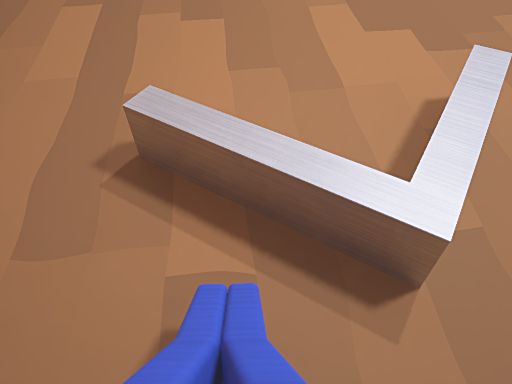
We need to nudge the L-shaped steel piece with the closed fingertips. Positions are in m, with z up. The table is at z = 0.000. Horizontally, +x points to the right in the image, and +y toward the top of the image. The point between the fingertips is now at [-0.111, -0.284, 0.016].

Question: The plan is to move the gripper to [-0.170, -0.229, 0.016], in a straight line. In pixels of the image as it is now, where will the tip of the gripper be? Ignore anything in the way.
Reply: [95, 186]

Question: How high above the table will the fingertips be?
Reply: 0.016 m

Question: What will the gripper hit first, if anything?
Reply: Nothing

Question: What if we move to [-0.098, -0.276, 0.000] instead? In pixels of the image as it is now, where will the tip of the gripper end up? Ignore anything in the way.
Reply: [265, 306]

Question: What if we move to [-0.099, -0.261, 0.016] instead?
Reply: [264, 248]
